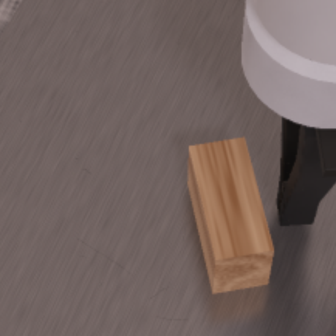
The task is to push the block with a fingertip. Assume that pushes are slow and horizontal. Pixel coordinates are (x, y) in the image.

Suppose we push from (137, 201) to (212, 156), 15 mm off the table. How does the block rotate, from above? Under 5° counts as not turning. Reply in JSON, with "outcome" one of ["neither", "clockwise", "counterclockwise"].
{"outcome": "clockwise"}
